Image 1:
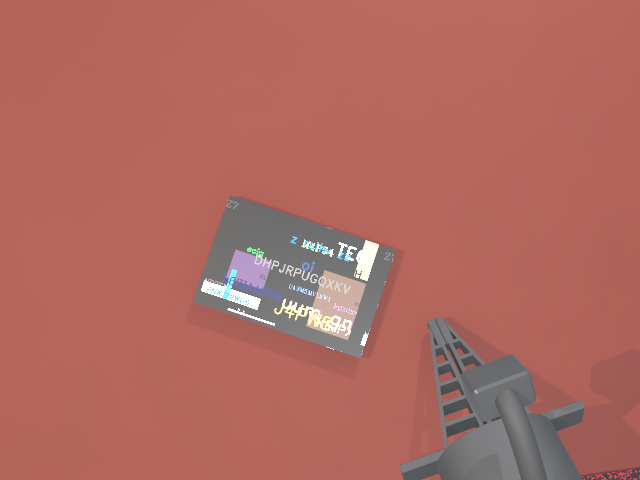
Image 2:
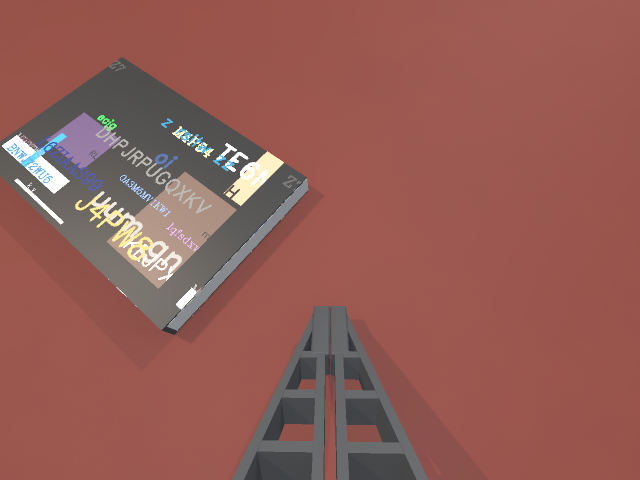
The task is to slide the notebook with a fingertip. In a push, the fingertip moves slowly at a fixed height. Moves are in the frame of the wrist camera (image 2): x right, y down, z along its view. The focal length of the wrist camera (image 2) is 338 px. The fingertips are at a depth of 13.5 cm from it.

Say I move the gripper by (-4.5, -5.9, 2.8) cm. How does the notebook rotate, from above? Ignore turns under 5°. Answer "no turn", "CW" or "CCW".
CCW

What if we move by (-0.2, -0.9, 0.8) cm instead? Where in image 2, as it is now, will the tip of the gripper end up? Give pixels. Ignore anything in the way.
(325, 289)

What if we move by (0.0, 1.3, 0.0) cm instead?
(329, 349)

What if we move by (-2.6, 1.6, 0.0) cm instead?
(263, 357)

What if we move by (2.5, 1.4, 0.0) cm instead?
(393, 351)
